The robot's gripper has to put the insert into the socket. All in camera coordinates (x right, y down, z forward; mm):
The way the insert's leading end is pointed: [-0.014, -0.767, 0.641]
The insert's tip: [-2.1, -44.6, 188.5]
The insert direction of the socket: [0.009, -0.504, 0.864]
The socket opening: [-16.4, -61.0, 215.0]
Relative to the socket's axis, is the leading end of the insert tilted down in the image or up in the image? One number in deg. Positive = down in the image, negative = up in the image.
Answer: -20
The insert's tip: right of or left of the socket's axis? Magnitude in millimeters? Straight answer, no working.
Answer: right, 14.5 mm
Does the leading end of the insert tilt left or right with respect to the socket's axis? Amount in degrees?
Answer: left, 1°
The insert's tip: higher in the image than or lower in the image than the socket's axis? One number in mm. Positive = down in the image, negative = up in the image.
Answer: 0.8
